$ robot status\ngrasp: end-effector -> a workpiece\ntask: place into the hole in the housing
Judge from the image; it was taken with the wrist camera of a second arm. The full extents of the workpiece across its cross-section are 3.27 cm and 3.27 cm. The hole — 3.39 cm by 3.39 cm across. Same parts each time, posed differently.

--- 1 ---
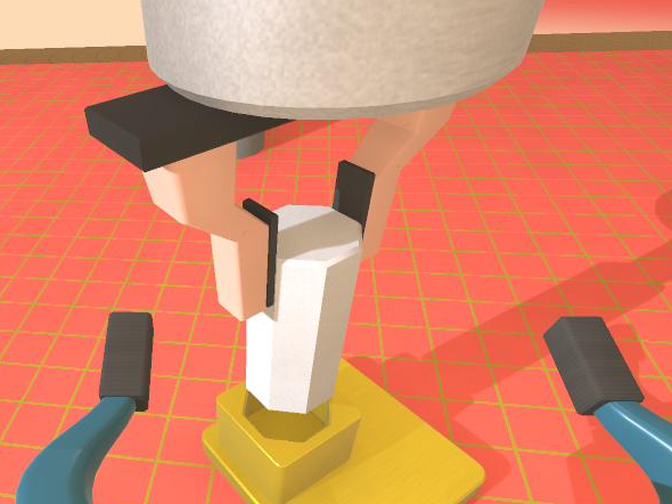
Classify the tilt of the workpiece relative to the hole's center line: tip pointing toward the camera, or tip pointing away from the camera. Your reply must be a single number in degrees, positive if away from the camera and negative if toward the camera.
0
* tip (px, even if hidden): [289, 381]
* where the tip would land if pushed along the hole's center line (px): [287, 405]

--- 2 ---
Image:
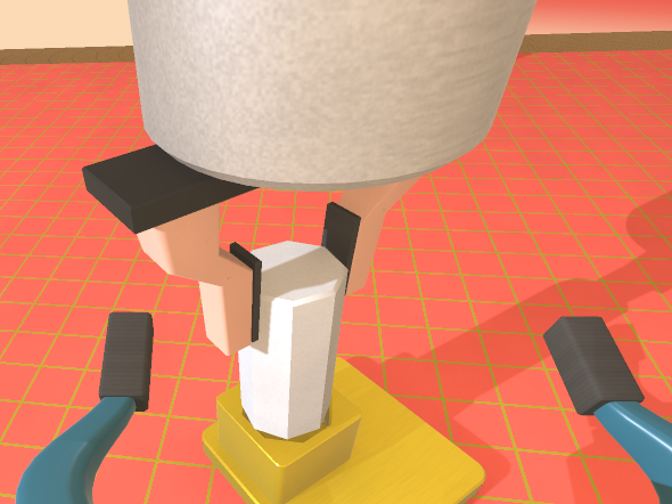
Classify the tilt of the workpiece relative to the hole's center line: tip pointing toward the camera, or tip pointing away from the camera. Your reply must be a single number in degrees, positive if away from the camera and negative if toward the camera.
-1
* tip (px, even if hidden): [285, 406]
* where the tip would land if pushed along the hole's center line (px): [284, 410]

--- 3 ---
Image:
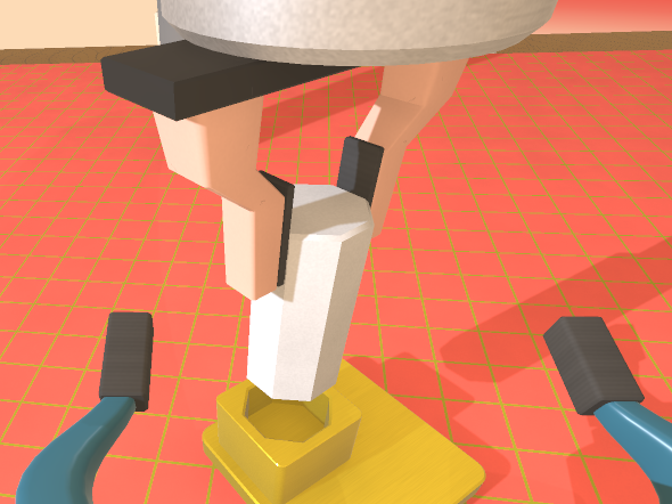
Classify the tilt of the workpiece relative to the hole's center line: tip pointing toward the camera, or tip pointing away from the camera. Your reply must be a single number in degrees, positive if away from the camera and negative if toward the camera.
-2
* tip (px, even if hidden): [290, 370]
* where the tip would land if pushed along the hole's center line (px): [286, 405]

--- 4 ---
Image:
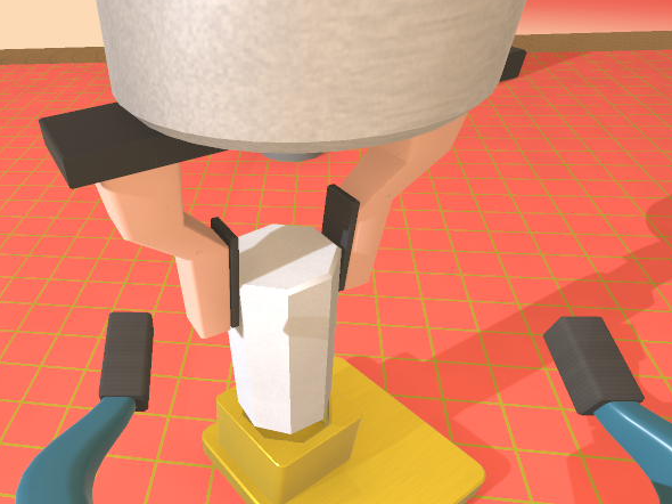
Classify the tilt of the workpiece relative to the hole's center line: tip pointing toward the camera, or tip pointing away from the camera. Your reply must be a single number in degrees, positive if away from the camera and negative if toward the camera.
2
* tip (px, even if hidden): [284, 398]
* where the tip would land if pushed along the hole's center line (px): [282, 419]

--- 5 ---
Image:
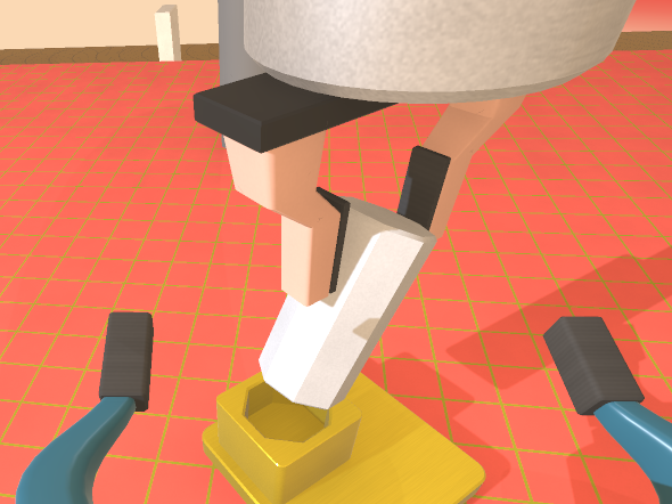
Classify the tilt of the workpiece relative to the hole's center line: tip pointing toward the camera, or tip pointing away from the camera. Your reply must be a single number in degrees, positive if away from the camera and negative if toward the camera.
-18
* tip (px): [299, 381]
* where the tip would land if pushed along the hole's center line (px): [295, 411]

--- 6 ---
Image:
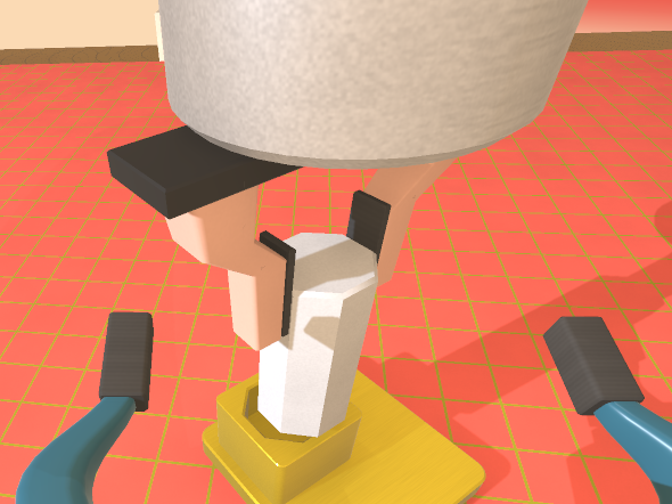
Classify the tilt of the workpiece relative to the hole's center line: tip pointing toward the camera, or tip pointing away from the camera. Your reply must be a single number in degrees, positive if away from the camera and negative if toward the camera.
0
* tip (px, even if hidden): [301, 403]
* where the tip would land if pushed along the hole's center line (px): [299, 416]

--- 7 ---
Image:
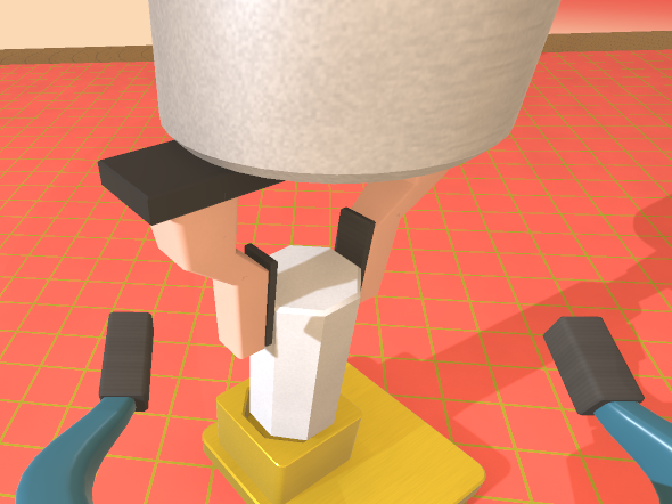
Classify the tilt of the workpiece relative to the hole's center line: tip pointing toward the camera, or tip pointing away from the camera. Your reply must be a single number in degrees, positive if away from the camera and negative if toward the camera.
3
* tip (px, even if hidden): [292, 406]
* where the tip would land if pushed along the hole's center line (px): [292, 410]

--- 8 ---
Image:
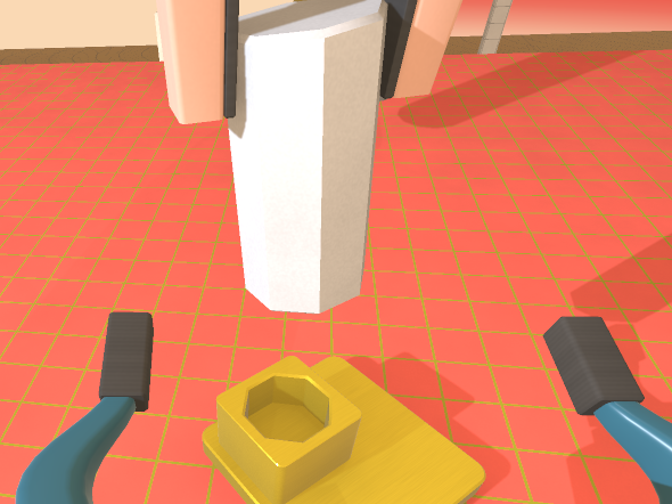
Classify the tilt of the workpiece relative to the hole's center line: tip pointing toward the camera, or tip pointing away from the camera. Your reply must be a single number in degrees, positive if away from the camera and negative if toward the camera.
-1
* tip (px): [304, 281]
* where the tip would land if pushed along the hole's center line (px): [288, 423]
